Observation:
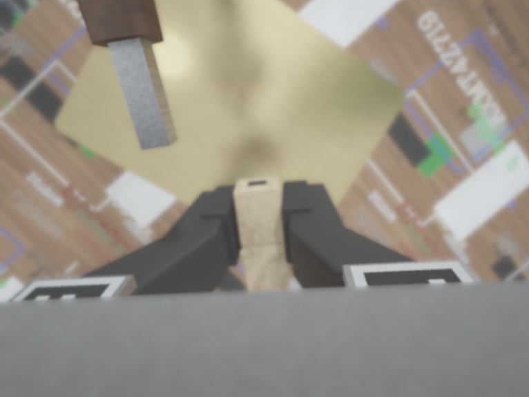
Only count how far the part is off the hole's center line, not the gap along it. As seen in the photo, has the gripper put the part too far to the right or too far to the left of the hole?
It has put it too far to the left.
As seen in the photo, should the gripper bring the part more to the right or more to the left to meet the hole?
It should bring it more to the right.
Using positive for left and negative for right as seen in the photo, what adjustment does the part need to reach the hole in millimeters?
-16.4 mm
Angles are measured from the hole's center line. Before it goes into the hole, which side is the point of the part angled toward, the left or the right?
It's angled toward the right.
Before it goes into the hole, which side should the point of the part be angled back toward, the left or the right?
It should be angled back toward the left.
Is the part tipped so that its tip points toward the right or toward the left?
Its tip points toward the right.
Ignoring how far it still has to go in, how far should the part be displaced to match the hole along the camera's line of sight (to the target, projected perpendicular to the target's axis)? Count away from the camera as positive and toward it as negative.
+27.9 mm
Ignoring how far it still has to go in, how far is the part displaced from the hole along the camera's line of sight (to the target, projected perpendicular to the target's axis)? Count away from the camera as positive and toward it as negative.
-27.9 mm
